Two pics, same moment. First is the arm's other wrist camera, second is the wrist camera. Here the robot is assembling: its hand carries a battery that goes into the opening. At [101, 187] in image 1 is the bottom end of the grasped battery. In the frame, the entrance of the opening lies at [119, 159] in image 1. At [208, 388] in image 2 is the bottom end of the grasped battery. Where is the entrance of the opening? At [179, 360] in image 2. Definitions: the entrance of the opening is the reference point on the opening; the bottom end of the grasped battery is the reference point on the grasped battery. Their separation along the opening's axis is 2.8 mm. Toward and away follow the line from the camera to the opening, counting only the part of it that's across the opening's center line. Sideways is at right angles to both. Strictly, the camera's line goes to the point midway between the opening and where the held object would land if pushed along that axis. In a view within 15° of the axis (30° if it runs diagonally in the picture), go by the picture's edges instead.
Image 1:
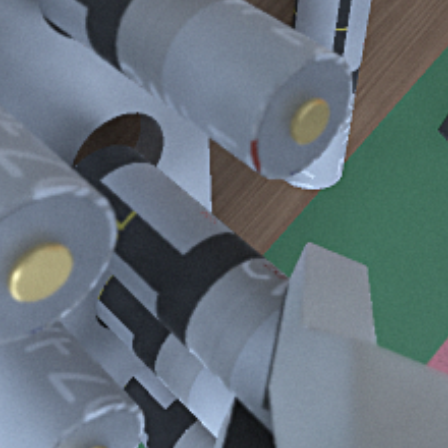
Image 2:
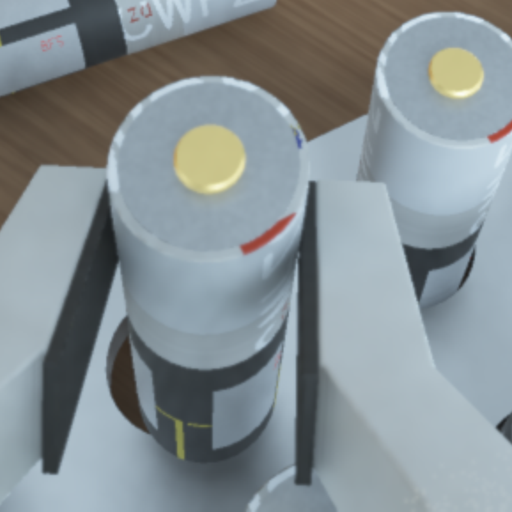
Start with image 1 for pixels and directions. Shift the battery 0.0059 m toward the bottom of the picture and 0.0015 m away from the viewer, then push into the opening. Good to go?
No. That move goes the wrong way. Move the battery 0.0059 m toward the top of the picture and 0.0015 m away from the viewer. Then push it straight in.
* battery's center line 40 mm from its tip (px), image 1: [245, 319]
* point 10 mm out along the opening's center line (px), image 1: [151, 186]
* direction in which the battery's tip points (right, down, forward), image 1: [-0.73, -0.48, 0.48]
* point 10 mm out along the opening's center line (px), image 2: [176, 335]
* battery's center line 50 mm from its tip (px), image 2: [209, 231]
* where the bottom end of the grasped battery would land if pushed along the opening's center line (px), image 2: [208, 395]
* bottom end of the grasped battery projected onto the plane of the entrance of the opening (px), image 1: [92, 180]
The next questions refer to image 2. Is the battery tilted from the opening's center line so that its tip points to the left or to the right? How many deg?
left, 1 degree
